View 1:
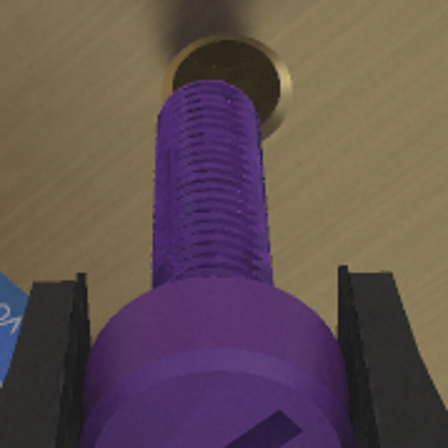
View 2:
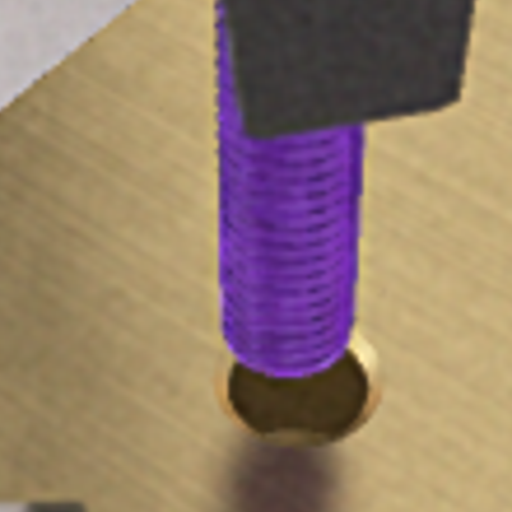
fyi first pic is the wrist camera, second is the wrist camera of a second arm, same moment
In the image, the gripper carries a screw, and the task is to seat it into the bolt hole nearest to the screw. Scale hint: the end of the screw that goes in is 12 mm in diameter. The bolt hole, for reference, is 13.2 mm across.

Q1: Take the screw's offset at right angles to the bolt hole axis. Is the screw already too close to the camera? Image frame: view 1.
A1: Yes
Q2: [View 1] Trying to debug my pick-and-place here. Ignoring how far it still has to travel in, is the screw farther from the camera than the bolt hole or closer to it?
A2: Closer
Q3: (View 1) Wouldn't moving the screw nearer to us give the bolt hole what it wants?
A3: No
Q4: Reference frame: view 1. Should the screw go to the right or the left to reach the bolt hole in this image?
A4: The right
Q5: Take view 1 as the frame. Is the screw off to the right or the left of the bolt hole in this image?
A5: The left
